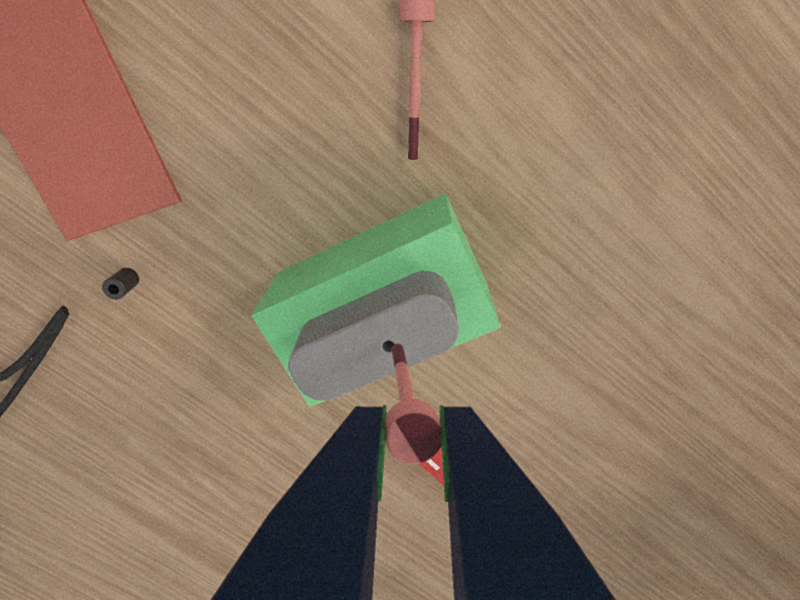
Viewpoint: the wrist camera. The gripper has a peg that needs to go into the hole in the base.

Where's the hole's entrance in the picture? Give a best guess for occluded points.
[388, 347]
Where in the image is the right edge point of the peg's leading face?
[403, 349]
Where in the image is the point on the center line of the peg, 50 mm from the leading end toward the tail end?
[409, 410]
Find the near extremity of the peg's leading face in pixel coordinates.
[397, 343]
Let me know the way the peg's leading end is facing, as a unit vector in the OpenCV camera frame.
[-0.07, -0.26, 0.96]
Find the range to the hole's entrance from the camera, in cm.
22.4 cm
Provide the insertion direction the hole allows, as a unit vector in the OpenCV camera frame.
[0.02, -0.39, 0.92]
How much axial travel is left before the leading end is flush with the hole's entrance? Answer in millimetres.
10.1 mm
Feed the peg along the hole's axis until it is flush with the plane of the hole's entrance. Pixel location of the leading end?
[398, 336]
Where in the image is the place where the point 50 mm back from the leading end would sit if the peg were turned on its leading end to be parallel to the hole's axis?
[393, 431]
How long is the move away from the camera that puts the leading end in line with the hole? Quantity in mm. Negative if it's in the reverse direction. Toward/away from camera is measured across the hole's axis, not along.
4.6
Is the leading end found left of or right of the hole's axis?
Right
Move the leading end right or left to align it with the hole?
Left
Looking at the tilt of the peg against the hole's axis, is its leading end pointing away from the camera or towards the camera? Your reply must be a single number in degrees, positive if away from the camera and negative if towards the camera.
8
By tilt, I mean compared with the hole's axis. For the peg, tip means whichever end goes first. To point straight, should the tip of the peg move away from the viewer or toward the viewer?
toward
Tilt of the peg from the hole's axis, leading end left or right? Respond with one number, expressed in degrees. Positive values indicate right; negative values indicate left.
-5
